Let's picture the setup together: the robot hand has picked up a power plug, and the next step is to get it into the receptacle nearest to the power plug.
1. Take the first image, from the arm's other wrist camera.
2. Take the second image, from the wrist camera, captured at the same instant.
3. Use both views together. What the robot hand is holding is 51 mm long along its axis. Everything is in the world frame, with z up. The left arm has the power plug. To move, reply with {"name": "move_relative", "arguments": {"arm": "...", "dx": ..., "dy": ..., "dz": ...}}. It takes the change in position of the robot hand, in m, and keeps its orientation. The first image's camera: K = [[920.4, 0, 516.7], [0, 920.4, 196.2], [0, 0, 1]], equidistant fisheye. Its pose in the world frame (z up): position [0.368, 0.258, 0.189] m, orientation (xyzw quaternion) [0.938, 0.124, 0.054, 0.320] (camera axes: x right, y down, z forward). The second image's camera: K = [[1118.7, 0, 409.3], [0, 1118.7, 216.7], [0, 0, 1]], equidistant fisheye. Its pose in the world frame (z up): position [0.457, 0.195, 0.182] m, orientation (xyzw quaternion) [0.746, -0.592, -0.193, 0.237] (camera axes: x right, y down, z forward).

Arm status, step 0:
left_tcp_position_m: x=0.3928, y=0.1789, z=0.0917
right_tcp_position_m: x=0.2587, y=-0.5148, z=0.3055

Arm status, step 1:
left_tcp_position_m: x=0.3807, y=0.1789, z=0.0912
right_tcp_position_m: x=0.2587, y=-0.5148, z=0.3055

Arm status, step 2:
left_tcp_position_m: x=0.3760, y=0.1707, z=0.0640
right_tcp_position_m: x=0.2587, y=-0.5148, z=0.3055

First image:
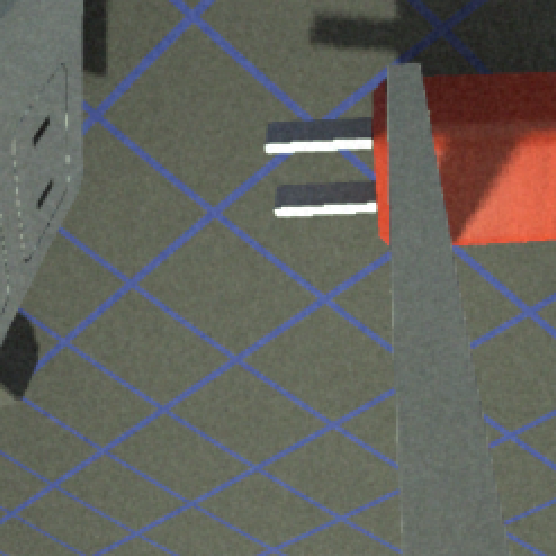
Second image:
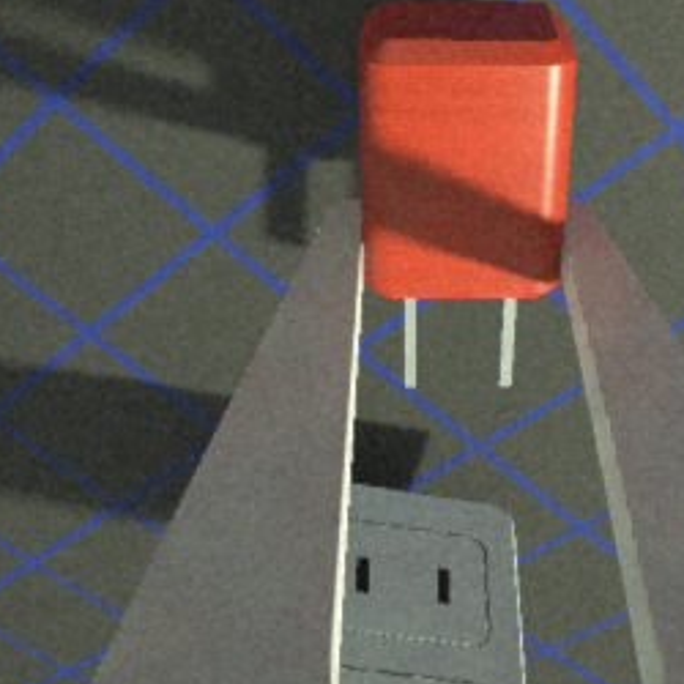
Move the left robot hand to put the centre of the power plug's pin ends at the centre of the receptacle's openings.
{"name": "move_relative", "arguments": {"arm": "left", "dx": -0.0360, "dy": -0.0007, "dz": 0.0091}}

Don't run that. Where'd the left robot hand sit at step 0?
x=0.3928, y=0.1789, z=0.0917
